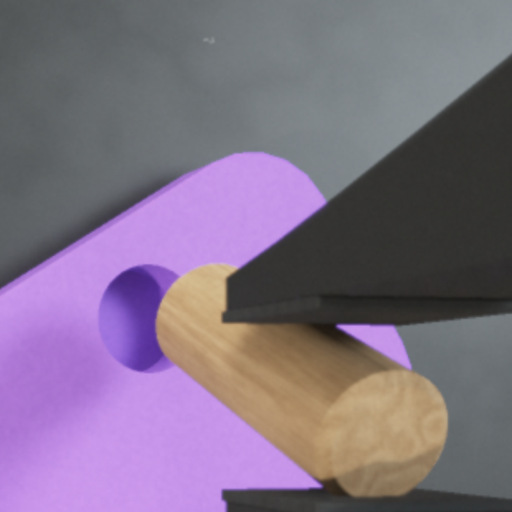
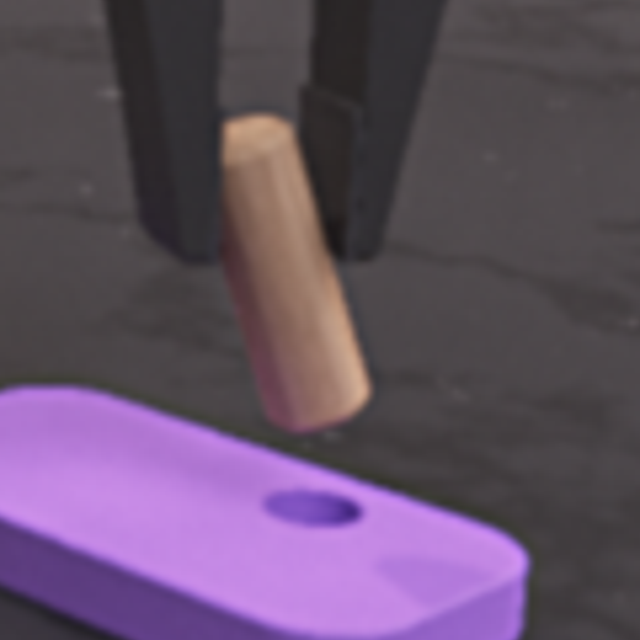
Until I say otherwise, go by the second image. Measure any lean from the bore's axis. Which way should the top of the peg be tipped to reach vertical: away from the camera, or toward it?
away
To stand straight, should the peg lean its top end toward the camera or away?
away
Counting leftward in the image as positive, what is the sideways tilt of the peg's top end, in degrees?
19.3°
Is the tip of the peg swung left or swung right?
It's swung right.
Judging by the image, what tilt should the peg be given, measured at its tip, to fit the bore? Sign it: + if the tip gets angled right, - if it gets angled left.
-19.3°
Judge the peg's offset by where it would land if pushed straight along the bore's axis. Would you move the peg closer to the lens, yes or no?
No
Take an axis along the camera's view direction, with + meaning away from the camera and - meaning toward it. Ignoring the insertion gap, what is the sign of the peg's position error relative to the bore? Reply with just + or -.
-
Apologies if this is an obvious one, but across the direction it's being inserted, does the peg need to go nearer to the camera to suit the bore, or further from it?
further
